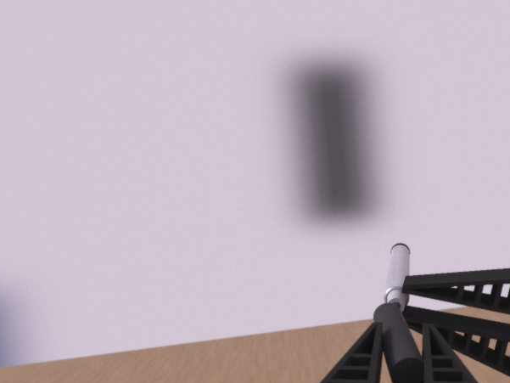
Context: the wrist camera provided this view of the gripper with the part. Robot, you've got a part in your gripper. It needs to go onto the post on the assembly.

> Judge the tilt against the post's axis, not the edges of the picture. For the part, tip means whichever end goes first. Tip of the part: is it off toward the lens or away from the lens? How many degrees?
Away from the lens, 2°
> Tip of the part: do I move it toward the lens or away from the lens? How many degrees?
Toward the lens, 2°
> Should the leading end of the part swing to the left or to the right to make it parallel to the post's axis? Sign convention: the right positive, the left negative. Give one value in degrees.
+10
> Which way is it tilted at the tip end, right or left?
left
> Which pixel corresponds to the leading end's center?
(387, 316)
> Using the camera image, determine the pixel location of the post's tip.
(395, 311)
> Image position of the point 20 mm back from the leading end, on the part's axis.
(395, 338)
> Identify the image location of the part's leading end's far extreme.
(386, 329)
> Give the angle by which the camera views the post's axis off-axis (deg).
21
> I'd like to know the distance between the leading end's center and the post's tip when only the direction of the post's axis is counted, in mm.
4.3
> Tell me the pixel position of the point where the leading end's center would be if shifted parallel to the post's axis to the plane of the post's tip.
(388, 311)
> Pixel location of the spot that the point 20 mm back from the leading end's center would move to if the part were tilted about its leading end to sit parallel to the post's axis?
(384, 339)
